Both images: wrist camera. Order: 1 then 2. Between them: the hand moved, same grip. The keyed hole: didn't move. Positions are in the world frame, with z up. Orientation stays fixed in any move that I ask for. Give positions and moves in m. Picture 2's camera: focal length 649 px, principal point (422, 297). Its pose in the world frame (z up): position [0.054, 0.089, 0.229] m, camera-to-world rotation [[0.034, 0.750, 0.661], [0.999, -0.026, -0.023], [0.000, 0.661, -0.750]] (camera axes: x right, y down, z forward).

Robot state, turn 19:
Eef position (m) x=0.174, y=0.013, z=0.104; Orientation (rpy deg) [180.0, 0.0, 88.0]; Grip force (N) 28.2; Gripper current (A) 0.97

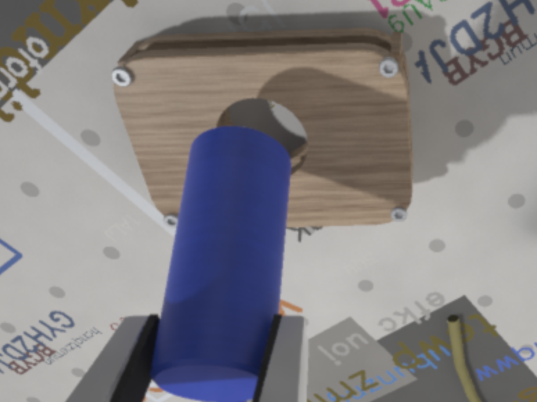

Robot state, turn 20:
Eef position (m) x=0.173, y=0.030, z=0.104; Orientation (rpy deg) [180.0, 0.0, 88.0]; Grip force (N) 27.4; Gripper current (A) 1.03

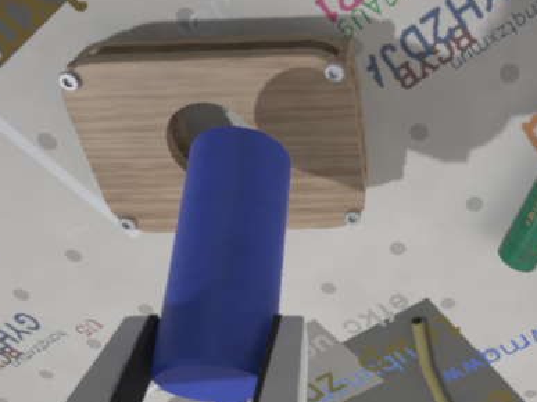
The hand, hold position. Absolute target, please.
x=0.173, y=0.030, z=0.104
